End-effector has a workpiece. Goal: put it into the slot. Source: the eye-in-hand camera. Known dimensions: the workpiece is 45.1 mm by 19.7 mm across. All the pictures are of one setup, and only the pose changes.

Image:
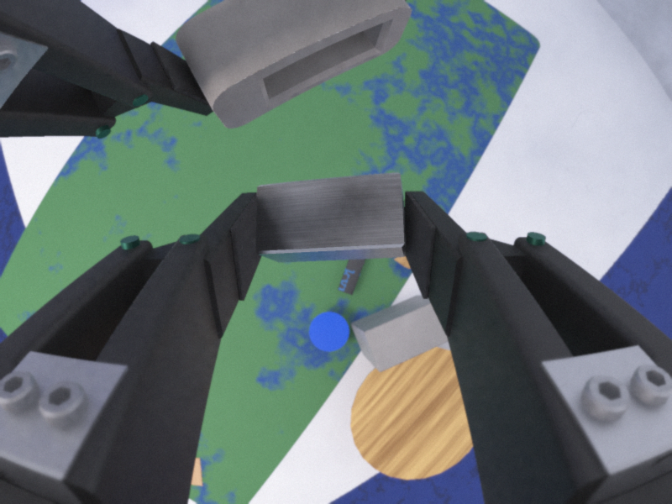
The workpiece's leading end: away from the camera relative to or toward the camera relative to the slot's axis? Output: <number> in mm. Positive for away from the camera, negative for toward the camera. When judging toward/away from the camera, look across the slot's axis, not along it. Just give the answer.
-3.0
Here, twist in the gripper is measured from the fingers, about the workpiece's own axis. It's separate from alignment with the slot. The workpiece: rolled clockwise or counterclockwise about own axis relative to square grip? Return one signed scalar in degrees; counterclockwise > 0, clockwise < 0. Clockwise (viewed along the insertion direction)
13
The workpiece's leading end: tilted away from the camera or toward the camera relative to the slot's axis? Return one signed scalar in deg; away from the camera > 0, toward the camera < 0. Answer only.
19
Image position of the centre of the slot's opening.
(327, 63)
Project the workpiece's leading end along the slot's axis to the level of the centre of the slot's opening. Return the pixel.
(274, 91)

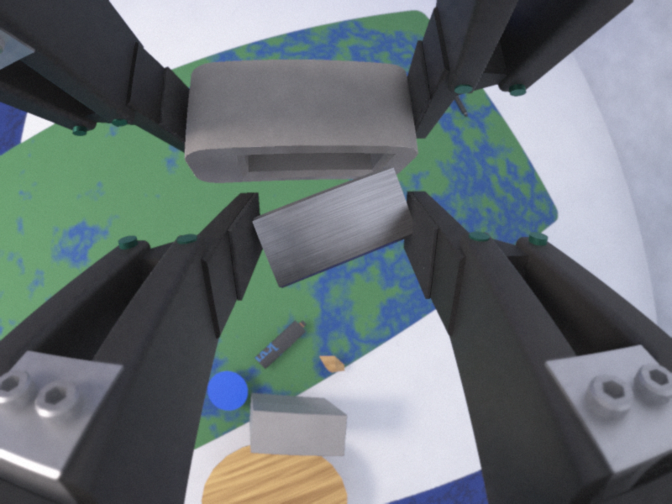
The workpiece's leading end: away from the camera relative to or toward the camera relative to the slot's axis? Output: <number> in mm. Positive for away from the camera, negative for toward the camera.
-5.3
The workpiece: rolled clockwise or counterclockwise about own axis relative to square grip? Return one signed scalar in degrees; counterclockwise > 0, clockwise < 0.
-7
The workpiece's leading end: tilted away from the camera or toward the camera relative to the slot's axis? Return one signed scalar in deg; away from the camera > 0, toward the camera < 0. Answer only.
-12
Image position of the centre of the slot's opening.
(314, 166)
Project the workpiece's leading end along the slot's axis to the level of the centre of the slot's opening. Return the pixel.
(318, 160)

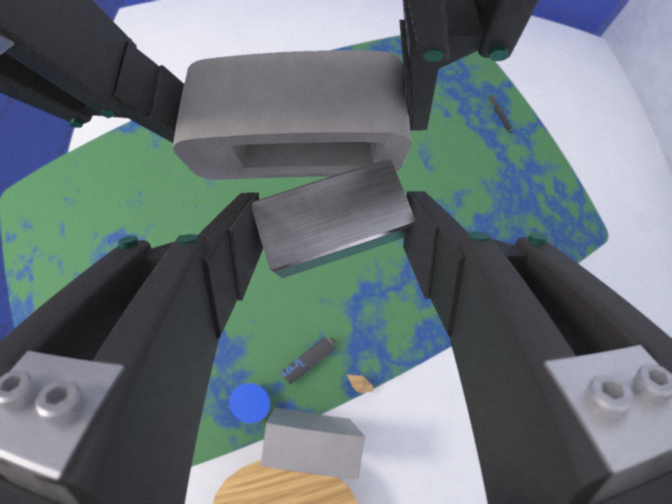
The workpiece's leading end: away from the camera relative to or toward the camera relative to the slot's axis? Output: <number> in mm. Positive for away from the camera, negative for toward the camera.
2.4
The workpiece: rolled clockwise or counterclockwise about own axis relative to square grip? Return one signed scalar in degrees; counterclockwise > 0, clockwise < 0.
0
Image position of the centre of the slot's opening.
(304, 159)
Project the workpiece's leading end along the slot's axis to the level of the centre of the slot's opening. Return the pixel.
(321, 162)

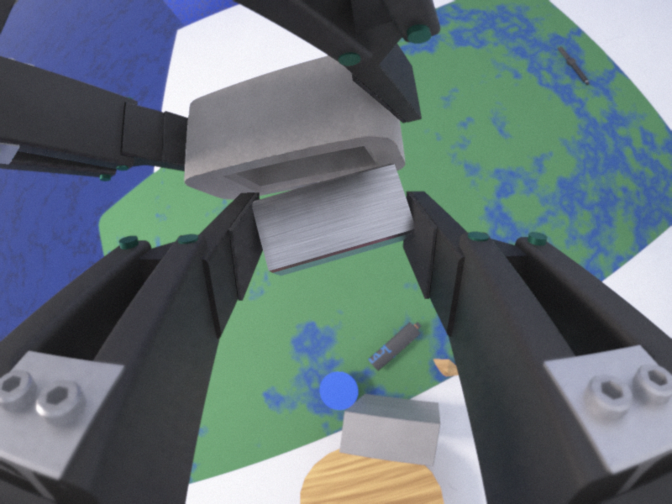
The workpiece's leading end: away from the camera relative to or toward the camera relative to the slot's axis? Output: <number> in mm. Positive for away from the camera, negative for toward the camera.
-3.2
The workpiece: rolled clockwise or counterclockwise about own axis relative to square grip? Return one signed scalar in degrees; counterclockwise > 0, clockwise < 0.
0
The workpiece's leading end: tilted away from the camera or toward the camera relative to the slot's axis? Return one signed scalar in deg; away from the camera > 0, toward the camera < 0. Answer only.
-1
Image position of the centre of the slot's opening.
(304, 172)
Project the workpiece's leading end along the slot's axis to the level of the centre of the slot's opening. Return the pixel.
(322, 167)

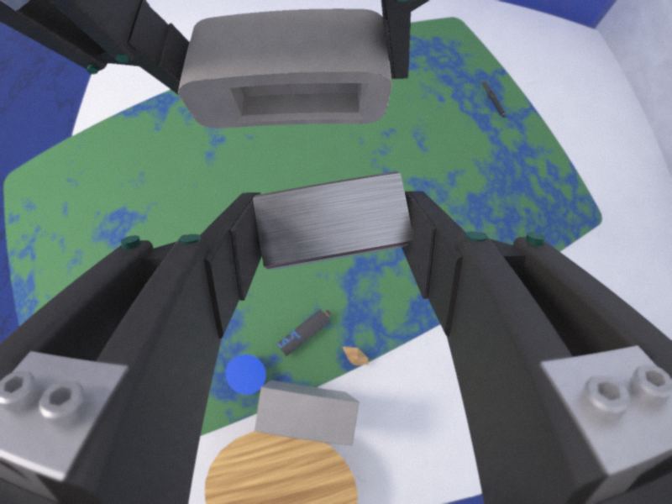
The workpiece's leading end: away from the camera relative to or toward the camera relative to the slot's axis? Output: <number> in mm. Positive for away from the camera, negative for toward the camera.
-2.7
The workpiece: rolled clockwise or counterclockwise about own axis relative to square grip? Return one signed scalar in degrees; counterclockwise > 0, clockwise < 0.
-1
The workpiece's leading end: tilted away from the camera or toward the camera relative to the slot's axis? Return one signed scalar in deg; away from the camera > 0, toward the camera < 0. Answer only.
-6
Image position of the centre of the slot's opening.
(296, 103)
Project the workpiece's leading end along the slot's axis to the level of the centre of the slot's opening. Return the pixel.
(326, 99)

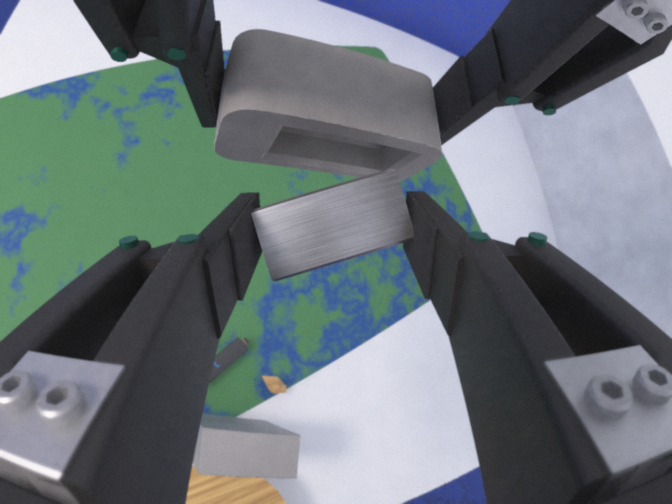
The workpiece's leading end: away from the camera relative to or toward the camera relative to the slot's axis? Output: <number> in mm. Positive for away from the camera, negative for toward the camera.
-2.1
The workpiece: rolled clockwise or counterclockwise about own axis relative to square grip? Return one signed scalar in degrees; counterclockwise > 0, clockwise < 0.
-2
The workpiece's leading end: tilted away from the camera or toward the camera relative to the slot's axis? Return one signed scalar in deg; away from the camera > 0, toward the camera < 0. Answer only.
-15
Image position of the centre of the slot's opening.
(341, 155)
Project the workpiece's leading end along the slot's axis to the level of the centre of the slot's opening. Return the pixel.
(322, 152)

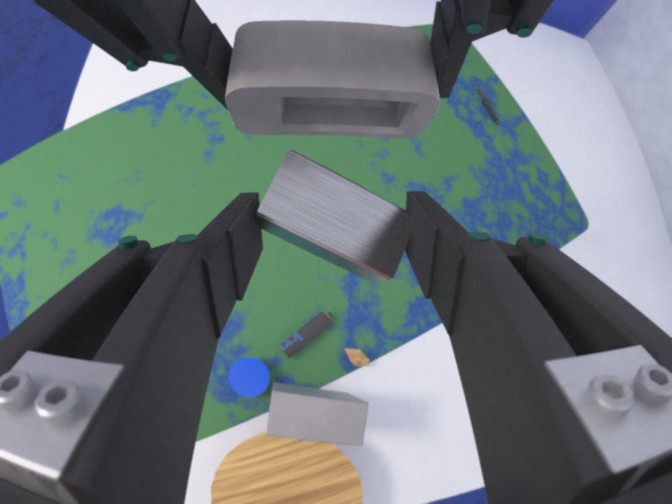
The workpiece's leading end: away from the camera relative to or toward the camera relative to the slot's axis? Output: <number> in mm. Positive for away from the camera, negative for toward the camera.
-4.2
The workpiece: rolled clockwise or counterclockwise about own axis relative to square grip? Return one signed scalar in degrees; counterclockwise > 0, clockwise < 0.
-17
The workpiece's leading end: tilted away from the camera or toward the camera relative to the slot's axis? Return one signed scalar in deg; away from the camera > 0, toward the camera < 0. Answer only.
4
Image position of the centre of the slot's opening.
(344, 116)
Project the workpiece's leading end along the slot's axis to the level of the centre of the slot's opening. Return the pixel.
(345, 110)

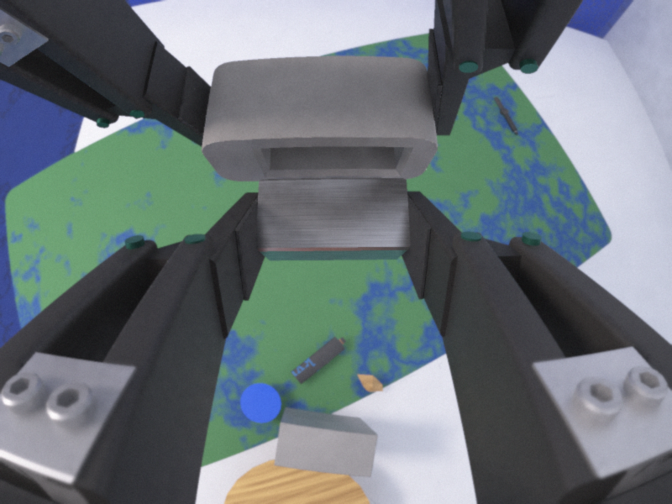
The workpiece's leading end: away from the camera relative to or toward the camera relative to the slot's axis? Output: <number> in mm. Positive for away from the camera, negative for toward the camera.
0.0
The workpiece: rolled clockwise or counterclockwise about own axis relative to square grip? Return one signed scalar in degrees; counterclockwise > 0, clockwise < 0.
0
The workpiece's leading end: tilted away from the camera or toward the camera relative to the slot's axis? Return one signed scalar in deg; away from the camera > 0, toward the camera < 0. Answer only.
0
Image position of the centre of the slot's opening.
(332, 162)
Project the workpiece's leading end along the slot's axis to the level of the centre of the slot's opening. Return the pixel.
(332, 162)
